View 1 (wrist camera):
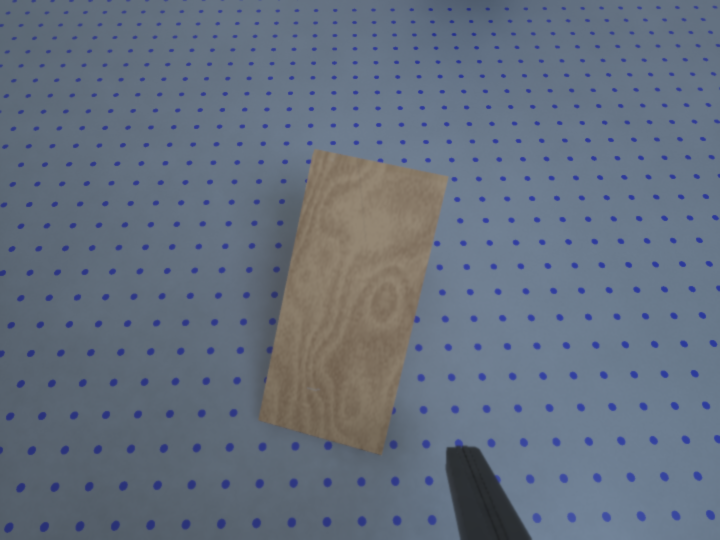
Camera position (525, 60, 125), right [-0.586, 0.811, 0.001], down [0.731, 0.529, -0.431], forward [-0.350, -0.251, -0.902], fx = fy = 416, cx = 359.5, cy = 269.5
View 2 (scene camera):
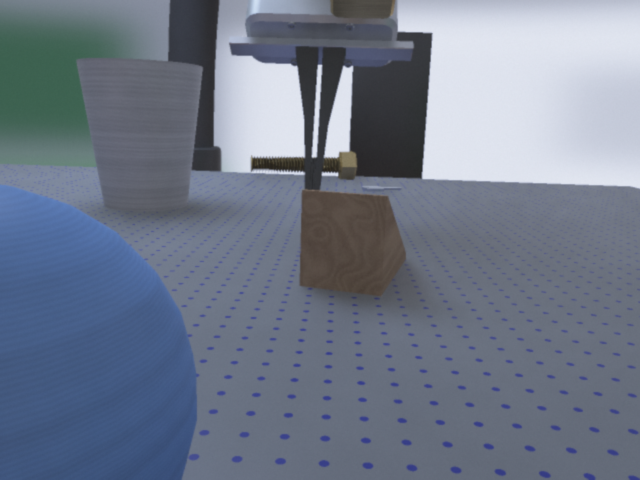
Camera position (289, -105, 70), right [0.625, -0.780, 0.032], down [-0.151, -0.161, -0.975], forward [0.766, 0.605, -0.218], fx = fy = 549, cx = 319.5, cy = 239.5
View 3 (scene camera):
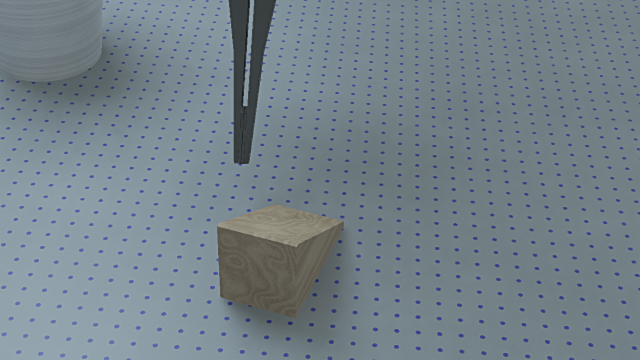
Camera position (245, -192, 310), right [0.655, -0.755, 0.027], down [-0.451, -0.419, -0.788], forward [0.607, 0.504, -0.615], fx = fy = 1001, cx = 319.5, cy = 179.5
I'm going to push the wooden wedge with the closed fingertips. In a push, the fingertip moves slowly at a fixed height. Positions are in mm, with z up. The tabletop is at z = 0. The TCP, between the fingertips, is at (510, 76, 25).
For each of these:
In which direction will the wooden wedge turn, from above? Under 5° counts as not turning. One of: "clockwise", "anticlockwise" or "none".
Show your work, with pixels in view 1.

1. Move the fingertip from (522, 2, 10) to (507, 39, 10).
Center of mass: (357, 284)
Path: (201, 326) to (335, 361)
Looking along the push, its line passes 22 mm right of the center of mass.
Pushing on the right turns it counterclockwise.
Answer: anticlockwise
